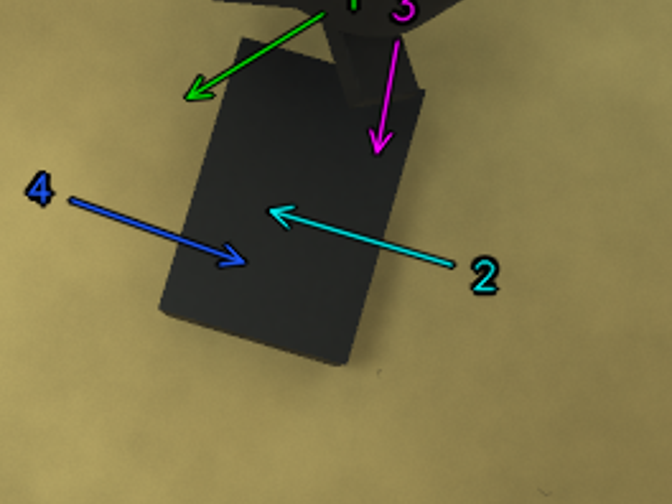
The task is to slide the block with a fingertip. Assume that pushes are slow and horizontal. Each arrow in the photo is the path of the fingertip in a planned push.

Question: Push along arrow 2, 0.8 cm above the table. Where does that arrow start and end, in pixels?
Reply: From [451, 264] to [271, 211]

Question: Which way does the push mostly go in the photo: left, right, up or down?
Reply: left

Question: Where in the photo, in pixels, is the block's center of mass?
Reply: [289, 208]

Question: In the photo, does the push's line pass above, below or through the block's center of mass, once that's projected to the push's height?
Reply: Through it

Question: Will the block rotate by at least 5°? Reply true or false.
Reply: false
